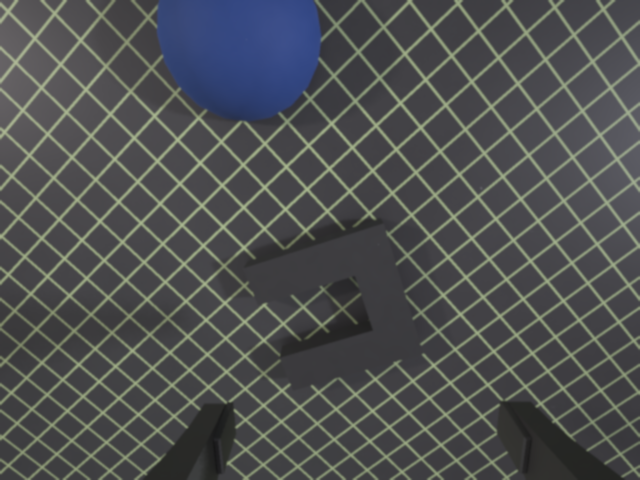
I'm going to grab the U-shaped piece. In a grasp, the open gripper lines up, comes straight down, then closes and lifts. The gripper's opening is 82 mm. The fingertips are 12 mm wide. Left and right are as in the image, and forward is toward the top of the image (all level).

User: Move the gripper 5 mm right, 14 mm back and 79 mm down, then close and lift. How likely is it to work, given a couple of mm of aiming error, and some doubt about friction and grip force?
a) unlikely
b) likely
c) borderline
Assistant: b

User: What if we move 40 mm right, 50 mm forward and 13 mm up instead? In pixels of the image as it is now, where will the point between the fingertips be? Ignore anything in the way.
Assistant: (541, 285)

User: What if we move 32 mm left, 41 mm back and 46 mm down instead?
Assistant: (283, 420)

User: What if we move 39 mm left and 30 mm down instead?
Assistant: (258, 361)

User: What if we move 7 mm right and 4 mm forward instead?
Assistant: (388, 405)
